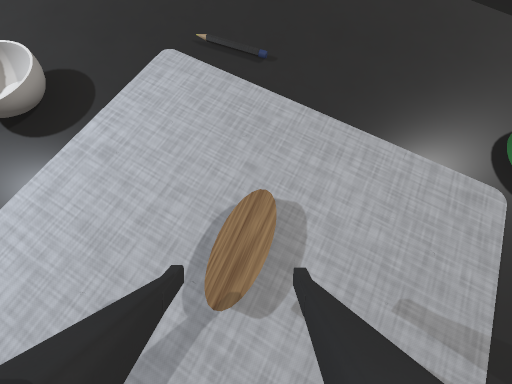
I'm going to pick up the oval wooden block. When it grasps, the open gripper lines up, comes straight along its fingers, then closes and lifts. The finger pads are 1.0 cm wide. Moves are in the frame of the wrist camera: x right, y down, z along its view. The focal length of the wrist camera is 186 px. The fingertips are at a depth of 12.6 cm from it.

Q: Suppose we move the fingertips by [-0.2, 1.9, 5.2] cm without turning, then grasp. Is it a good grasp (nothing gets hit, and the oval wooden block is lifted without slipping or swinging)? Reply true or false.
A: true

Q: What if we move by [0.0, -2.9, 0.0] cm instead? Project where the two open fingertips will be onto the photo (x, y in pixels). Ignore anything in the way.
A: [184, 230] and [292, 233]

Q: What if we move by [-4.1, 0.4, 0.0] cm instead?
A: [123, 279] and [232, 282]

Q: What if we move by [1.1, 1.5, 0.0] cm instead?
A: [200, 295] and [309, 297]

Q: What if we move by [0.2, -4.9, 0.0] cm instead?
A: [187, 201] and [296, 203]
